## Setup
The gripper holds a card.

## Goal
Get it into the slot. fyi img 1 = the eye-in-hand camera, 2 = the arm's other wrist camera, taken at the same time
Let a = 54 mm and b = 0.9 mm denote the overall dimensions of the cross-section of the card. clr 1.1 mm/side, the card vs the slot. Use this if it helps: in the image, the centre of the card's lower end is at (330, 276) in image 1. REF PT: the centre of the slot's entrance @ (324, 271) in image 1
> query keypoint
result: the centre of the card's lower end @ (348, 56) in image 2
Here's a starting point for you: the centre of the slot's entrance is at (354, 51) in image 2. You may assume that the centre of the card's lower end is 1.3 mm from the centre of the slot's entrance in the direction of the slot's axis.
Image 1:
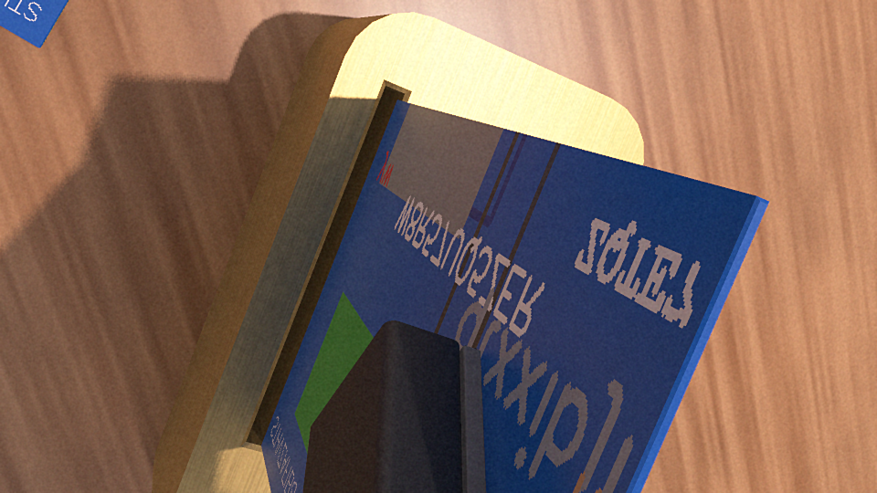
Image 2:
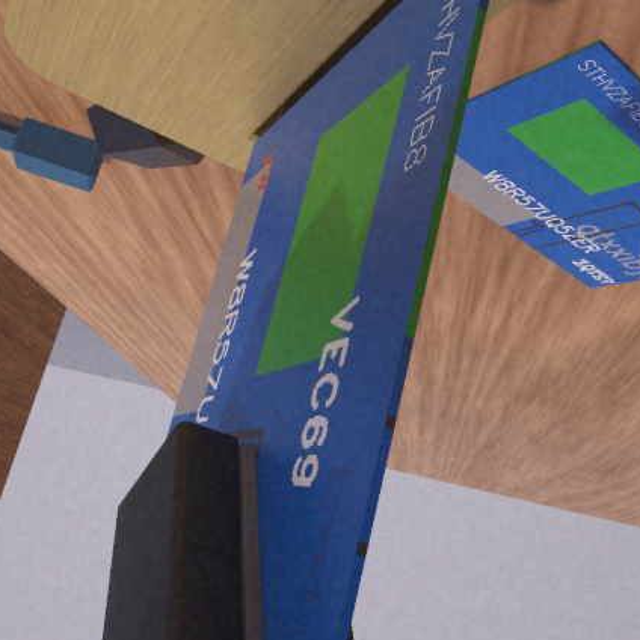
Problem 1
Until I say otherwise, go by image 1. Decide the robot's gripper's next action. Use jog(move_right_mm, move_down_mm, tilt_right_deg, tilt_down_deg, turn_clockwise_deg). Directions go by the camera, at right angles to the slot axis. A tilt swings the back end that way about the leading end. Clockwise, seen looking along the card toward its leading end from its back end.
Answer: jog(-0.6, -0.5, 0, 0, 0)
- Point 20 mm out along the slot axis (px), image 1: (349, 309)
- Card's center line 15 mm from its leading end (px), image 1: (348, 304)
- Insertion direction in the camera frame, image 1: [-0.27, -0.21, 0.94]
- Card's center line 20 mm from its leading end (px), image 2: (309, 199)
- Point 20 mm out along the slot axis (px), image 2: (316, 192)
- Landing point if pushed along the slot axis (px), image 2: (350, 47)
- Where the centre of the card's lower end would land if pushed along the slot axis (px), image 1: (329, 274)
